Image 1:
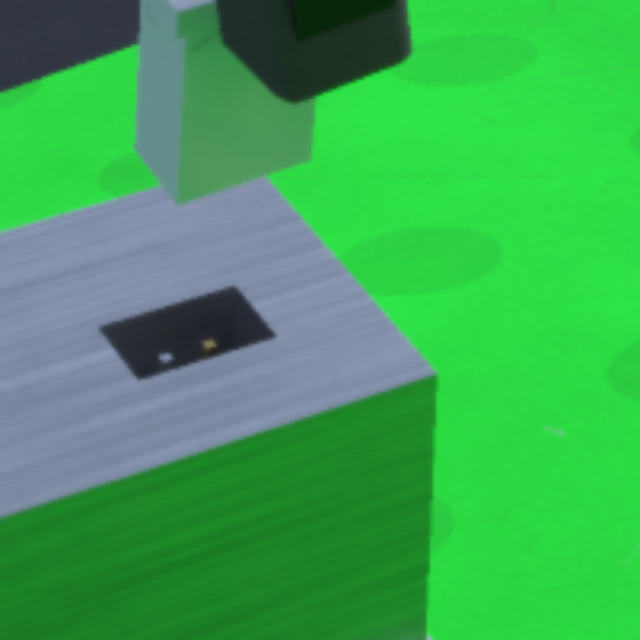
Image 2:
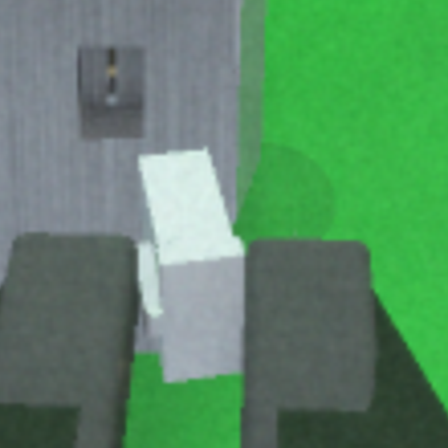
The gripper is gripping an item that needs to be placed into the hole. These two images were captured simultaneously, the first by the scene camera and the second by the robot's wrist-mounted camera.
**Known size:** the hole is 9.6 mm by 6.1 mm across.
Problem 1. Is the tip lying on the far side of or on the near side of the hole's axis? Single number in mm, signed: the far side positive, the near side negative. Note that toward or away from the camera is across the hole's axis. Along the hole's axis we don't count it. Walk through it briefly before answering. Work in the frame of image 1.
Image 1: tip at [222, 158], hole at [187, 332]
Image 2: tip at [174, 198], hole at [111, 93]
Let g be the gap along the axis, d the offset away from image 1's camera, and s the offset to the right in image 1
s ≈ 2.1 mm
In image 1 it looks 10.3 mm out along the axis: 0.79 g + 0.61 d = 10.3
In image 2 it looks 5.4 mm across the axis (right is positive): -0.92 d + 0.39 s = 5.4
Solving: g = 16.9 mm, d = -5.0 mm
=> -5.0
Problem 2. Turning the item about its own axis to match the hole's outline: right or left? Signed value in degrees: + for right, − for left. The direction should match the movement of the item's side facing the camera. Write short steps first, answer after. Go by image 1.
Across its tip, its midline runs from [155, 180] to [289, 137]
Matched to the hole, that would run from [154, 179] to [290, 138]
So it's rolled about 2° right
=> -2
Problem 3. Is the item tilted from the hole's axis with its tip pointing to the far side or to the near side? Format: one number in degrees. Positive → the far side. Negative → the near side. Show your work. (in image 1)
If it were straight, the item would be seen about 55° from end-on
It's seen about 48° from end-on
Its back end leans 55 - 48 = 7° to the near side, so its tip points to the far side
=> +7
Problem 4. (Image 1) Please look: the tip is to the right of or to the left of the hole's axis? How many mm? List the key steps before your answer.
Tip at [222, 158], hole at [187, 332]
Gap along the axis ≈ 16.9 mm
Pushed straight in, it lands at [221, 380]
Its miss has a component of 34.0 px right
Scale that way ≈ 16.09 px/mm
Offset = 34.0 / 16.09 = 2.1 mm
=> 2.1 mm right
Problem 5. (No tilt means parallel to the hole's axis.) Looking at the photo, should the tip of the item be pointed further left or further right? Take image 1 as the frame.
It should be pointed further right.
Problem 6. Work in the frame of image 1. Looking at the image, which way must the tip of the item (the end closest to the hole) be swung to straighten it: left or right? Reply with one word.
right
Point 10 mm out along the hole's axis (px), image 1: [187, 204]
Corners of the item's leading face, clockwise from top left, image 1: [134, 153], [267, 110], [311, 164], [176, 209]
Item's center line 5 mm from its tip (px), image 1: [226, 95]
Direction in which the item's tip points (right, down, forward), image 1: [-0.14, 0.79, 0.59]
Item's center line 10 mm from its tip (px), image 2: [192, 272]
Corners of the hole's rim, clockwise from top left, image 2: [76, 47], [145, 46], [145, 138], [78, 139]
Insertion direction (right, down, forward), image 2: [-0.09, -0.40, 0.91]
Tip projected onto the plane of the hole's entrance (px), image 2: [171, 95]
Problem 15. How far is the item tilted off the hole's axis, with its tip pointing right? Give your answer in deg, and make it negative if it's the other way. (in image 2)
-7
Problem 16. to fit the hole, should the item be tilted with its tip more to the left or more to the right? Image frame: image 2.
right
